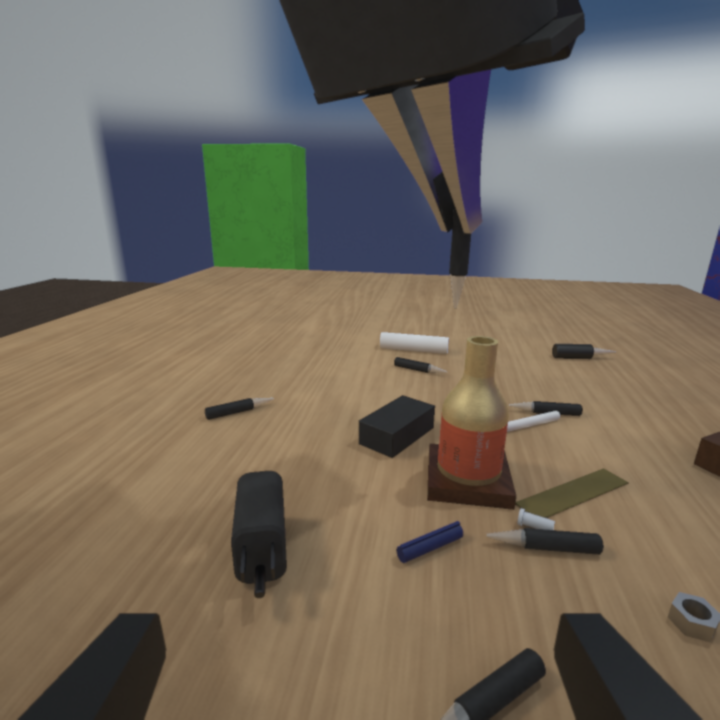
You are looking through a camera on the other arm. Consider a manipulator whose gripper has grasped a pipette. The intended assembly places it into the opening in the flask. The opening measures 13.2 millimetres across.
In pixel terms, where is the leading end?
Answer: (455, 308)
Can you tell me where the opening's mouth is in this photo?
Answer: (482, 340)
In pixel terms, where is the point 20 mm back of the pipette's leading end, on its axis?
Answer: (458, 273)
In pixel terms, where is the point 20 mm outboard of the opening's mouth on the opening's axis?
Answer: (486, 306)
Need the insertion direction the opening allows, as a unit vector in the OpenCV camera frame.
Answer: [-0.01, 0.94, 0.35]
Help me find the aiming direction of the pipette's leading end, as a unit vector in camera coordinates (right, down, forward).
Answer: [-0.01, 0.94, 0.35]
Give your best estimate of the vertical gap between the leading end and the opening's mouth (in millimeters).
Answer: 17.8
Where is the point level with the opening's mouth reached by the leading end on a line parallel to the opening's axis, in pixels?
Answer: (452, 337)
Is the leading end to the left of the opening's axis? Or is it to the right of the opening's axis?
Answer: Left
